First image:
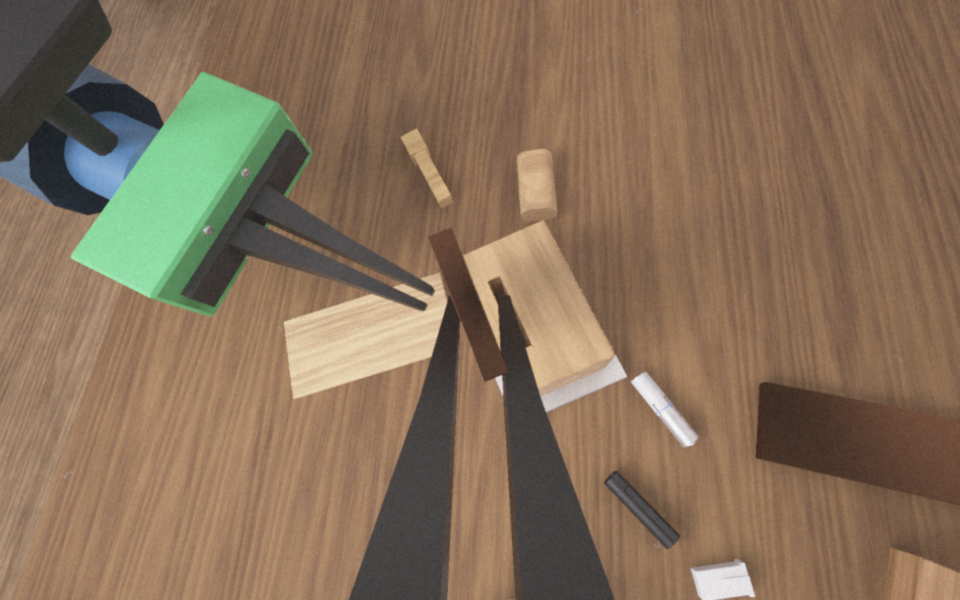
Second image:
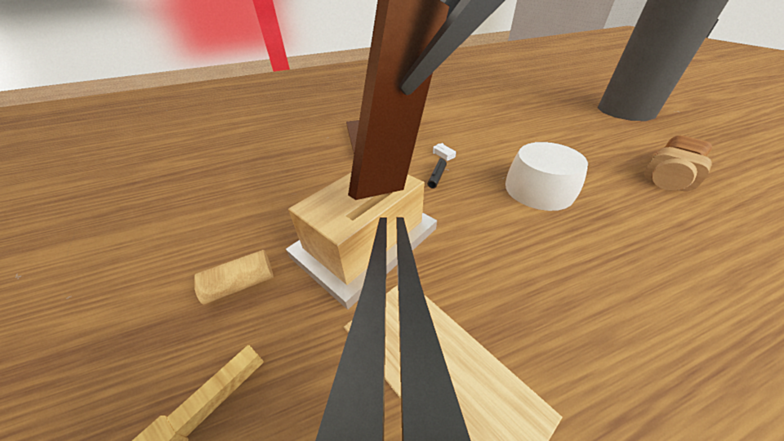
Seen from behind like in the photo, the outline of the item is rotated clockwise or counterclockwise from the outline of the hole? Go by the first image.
clockwise
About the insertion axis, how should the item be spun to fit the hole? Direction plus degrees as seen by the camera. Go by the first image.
CCW 2°
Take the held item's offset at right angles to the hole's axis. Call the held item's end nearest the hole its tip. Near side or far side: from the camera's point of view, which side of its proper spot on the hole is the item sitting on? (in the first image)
Far side
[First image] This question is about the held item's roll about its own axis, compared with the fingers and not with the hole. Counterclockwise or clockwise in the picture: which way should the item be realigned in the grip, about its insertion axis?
clockwise
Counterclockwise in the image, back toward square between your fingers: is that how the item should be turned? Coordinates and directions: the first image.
No
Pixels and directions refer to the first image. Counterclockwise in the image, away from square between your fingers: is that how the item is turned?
Yes
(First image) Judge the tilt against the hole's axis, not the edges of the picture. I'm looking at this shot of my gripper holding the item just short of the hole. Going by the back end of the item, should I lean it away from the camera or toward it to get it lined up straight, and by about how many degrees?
Away from the camera, 21°
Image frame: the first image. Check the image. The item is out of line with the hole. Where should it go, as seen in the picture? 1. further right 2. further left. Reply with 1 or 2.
1
